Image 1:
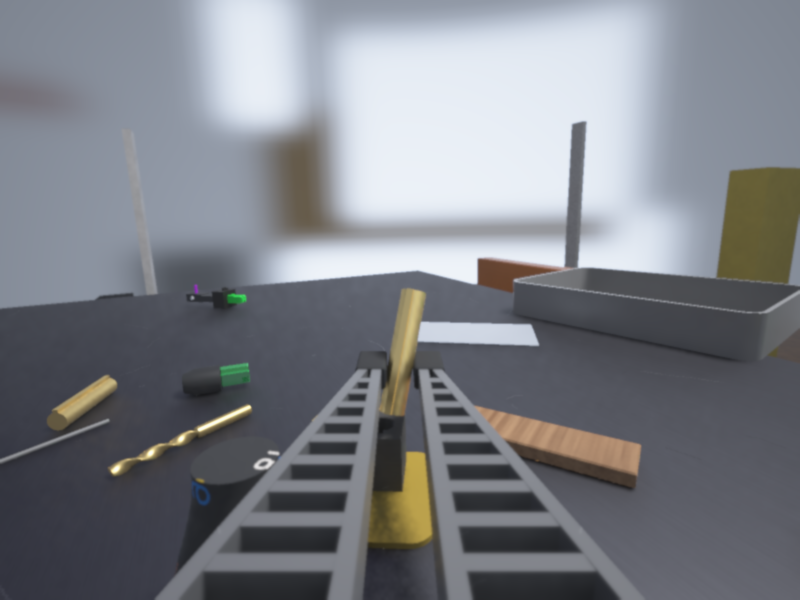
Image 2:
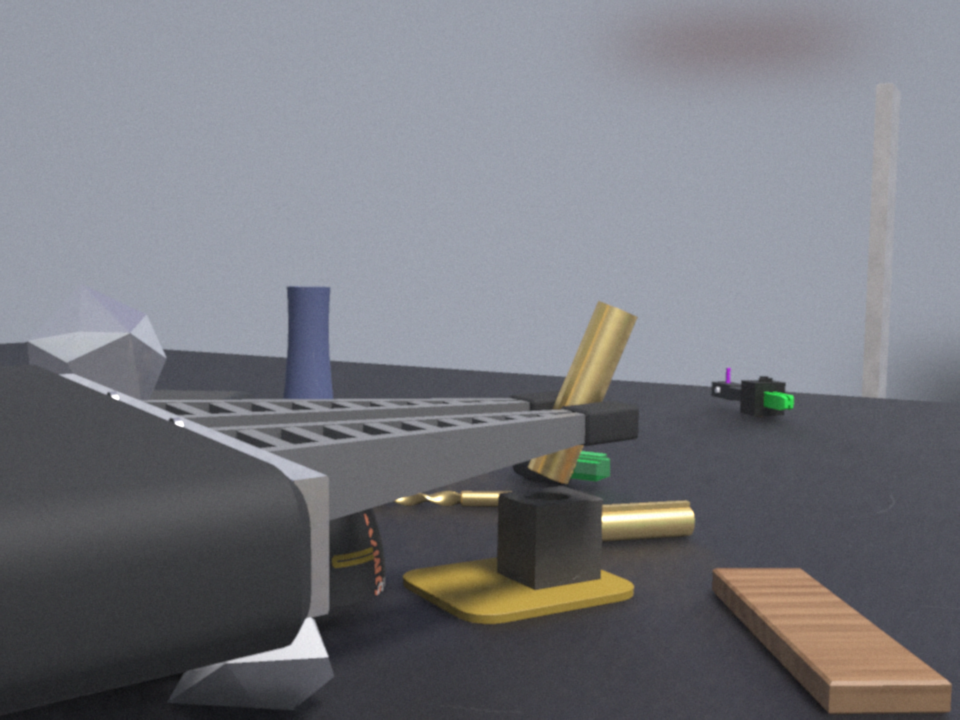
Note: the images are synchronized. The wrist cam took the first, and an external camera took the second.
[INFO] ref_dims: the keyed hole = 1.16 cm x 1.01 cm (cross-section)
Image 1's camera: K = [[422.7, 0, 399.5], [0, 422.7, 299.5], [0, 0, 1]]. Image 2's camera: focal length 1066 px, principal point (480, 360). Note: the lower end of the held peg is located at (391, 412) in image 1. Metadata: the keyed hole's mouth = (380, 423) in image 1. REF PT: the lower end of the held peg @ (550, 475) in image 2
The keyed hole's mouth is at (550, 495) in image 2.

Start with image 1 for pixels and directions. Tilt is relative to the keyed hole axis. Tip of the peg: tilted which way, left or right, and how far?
13° to the left
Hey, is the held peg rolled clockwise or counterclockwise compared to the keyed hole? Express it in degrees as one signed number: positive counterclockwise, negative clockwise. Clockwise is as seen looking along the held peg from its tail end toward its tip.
-11
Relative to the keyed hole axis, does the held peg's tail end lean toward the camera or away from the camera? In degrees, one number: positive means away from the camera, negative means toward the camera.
17
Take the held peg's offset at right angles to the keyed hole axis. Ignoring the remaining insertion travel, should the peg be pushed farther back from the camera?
Yes.
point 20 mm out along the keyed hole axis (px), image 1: (377, 371)
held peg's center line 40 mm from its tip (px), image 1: (412, 300)
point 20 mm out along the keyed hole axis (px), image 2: (552, 415)
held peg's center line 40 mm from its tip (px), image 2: (615, 322)
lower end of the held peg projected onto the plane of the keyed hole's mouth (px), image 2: (550, 500)
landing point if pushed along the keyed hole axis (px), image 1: (392, 428)
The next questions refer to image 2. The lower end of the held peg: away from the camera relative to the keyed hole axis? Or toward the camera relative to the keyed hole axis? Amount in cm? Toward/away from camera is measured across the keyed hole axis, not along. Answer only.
toward, 0.6 cm
